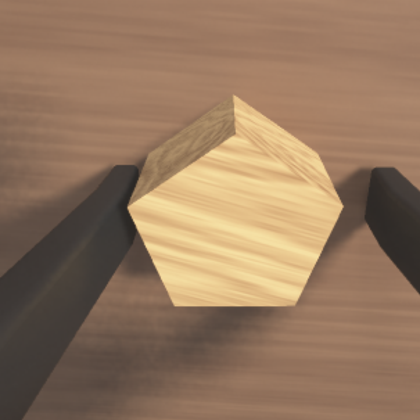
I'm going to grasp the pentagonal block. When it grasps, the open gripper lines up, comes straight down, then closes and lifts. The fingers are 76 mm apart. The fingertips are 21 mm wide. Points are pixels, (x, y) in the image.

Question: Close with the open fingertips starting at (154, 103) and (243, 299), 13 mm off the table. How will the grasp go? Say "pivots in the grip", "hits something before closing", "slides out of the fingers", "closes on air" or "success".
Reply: success
